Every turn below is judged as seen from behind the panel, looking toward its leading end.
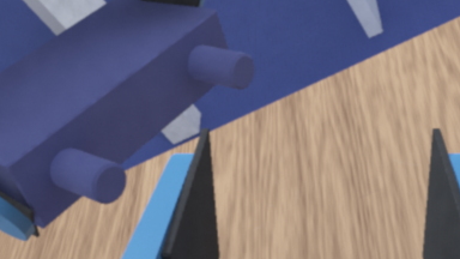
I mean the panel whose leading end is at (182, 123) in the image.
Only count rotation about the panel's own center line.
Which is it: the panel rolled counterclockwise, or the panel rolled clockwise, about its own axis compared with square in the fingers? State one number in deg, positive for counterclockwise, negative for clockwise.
15
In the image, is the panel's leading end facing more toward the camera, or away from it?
toward
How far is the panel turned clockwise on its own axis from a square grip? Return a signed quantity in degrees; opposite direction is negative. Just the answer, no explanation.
-15
